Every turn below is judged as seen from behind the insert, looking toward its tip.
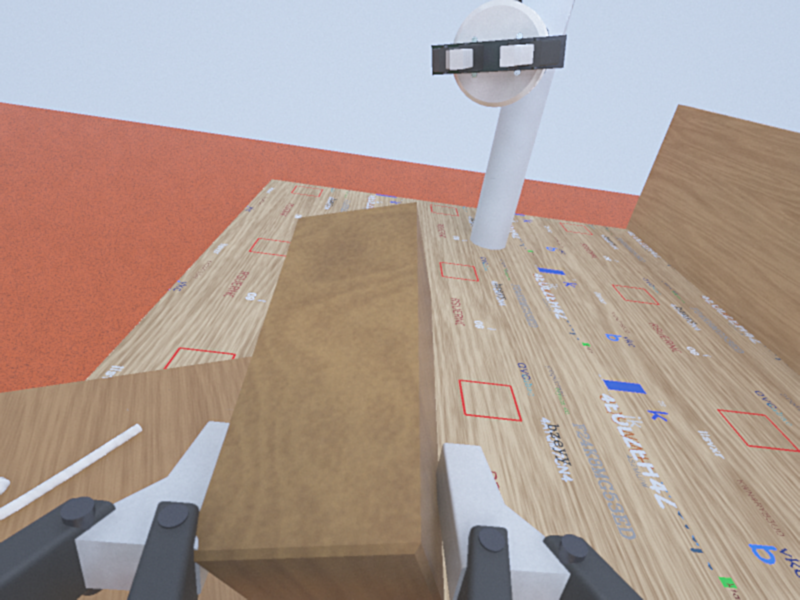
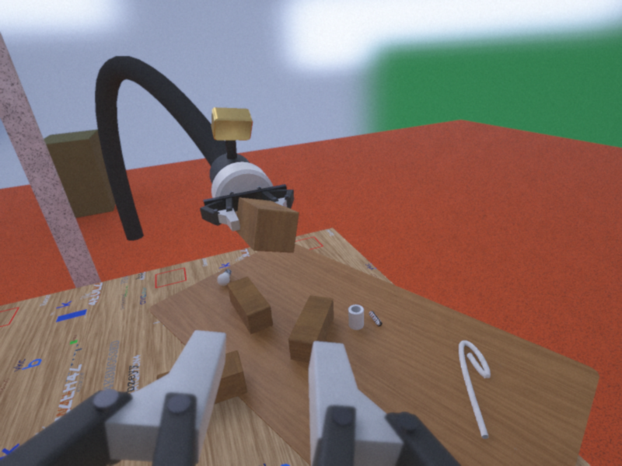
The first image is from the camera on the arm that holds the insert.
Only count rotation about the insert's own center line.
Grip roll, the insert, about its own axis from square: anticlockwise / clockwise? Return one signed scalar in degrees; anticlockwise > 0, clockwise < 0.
17
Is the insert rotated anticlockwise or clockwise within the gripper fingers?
anticlockwise
